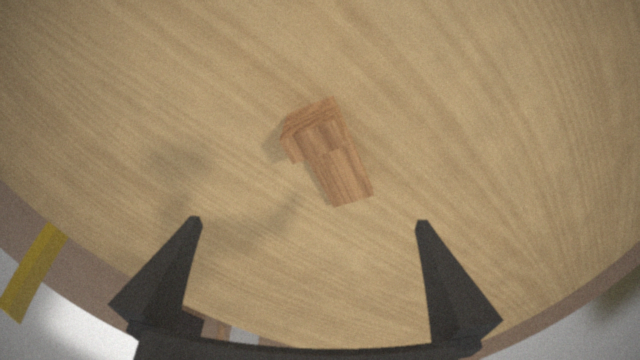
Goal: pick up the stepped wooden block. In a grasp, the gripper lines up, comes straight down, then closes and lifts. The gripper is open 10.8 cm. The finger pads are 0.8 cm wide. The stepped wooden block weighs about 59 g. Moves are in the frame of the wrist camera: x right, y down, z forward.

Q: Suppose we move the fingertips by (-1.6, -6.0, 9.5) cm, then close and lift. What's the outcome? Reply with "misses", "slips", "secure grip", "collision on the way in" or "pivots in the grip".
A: secure grip

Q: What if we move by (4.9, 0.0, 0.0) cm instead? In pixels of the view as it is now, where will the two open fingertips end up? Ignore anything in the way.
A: (295, 223) and (496, 219)

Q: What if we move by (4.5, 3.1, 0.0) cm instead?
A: (288, 282) and (485, 274)

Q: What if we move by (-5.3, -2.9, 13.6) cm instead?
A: (208, 171) and (313, 172)

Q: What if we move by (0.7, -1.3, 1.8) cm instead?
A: (223, 194) and (416, 196)

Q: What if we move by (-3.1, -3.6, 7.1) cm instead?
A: (202, 161) and (342, 160)

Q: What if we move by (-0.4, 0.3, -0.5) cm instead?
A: (191, 226) and (412, 231)

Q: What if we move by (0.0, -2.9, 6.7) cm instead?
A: (237, 169) and (385, 170)

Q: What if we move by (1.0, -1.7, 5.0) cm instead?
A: (243, 185) and (405, 187)
